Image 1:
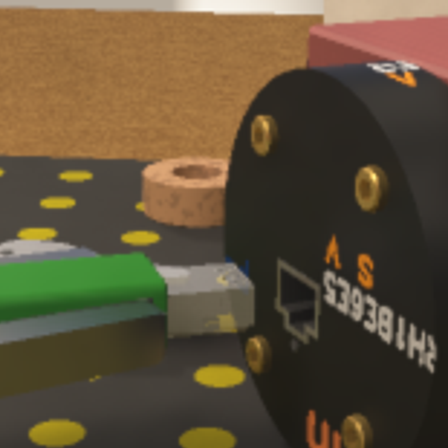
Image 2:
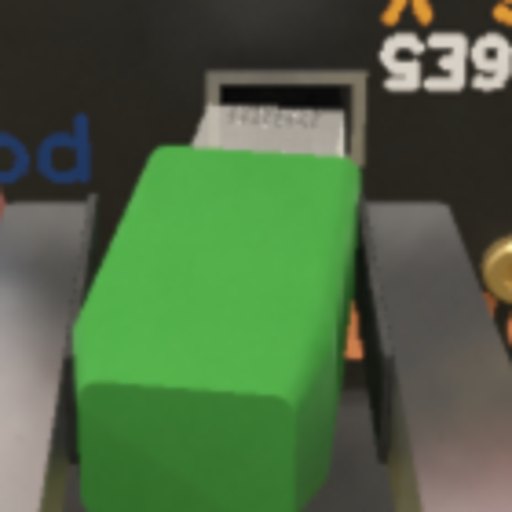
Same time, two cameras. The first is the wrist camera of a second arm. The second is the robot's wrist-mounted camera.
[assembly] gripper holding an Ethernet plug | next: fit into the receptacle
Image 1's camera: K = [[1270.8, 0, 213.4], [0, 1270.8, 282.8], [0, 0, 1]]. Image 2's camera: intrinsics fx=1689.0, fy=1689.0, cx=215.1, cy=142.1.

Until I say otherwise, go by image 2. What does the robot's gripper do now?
Tilt the Ethernet plug's rear end 8° right, pivoting on its tip. Shift the Ethernet plug 1.1 mm right and 2.0 mm to the far side. Then slide it straight in.
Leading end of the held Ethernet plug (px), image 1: [244, 293]
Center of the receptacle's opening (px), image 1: [297, 298]
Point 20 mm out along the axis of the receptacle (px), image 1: [188, 316]
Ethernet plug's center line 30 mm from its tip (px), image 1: [63, 310]
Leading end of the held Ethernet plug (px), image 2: [275, 143]
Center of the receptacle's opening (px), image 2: [286, 120]
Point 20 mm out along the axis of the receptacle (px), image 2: [295, 218]
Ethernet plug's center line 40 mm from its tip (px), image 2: [205, 389]
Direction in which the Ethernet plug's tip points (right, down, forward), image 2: [0.15, -0.40, 0.91]
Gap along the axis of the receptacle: 9.4 mm
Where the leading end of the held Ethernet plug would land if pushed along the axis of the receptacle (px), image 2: [272, 100]
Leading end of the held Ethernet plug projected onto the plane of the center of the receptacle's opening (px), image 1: [294, 285]
